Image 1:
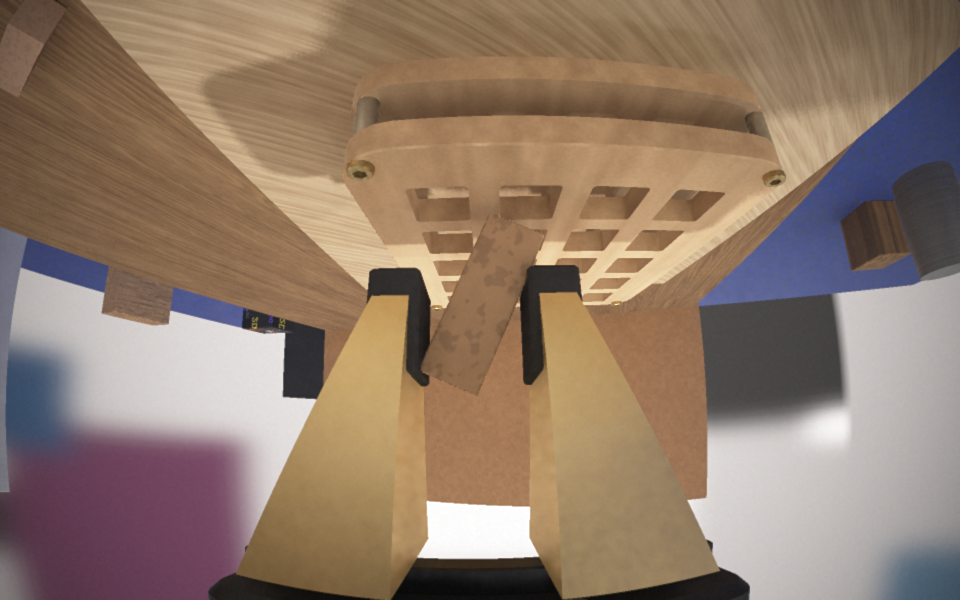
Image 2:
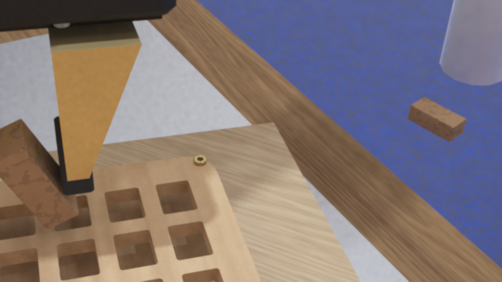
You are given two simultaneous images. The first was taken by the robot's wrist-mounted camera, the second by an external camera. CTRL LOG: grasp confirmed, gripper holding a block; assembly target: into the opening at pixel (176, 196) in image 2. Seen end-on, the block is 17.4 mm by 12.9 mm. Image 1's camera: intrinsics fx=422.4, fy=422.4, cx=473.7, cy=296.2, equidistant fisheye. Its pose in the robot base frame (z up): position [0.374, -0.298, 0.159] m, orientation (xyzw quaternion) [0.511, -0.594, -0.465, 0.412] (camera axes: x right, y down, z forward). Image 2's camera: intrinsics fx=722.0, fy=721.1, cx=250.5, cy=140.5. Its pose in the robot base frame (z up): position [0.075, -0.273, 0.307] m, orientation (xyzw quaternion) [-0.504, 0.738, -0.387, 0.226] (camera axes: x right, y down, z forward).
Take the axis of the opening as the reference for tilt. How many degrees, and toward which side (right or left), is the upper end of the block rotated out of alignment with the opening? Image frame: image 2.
24° to the left
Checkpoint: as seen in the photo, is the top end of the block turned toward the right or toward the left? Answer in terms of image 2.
left
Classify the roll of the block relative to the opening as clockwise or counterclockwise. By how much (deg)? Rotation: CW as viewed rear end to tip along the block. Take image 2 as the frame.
1° clockwise
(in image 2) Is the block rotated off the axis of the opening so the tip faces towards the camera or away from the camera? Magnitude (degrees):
4° away
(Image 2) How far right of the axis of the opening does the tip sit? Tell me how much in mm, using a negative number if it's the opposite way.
-43.4
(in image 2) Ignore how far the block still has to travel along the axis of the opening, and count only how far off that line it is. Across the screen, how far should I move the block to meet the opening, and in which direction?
43.4 mm to the right
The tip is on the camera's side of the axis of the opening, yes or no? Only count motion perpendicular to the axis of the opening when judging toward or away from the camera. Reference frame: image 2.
yes
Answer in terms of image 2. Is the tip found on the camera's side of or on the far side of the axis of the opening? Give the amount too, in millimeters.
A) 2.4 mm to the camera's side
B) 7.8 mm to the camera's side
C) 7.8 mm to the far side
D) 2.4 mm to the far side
B
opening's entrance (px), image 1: (687, 206)
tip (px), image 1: (514, 237)
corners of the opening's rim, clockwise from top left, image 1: (678, 189), (726, 192), (695, 221), (651, 220)
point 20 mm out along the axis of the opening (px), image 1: (700, 284)
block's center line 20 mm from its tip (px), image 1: (480, 315)
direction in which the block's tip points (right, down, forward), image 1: [0.40, -0.90, 0.18]
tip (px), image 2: (61, 206)
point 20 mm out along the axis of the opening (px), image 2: (175, 157)
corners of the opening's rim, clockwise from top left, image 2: (154, 184), (187, 180), (198, 209), (163, 214)
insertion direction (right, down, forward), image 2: [-0.06, 0.80, 0.60]
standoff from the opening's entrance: 6.9 mm
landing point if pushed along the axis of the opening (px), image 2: (62, 220)
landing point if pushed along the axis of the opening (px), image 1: (512, 210)
